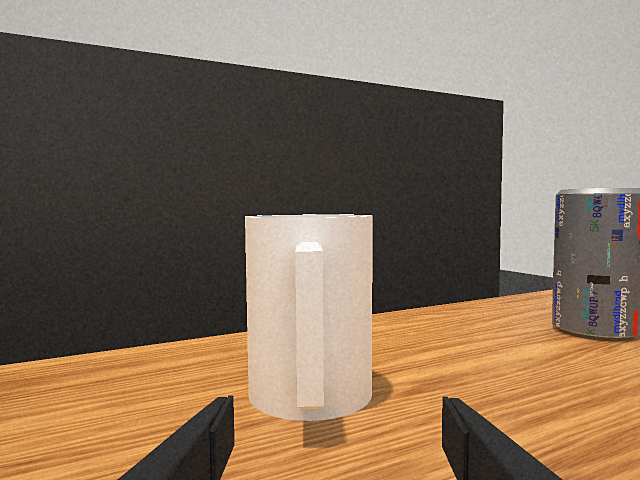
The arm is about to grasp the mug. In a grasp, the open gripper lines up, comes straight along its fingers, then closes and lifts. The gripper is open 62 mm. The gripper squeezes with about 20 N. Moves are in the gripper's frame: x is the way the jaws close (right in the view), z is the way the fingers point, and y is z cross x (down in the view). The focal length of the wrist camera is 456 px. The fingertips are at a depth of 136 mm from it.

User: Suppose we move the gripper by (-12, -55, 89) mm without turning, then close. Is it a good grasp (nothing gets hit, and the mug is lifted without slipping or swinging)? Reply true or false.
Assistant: false

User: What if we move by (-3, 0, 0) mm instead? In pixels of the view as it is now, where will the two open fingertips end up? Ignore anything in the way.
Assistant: (224, 419) and (431, 421)

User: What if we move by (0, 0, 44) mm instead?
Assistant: (258, 368) and (415, 368)

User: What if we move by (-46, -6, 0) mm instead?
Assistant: (82, 398) and (286, 399)

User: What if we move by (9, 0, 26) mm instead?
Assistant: (276, 386) and (451, 386)
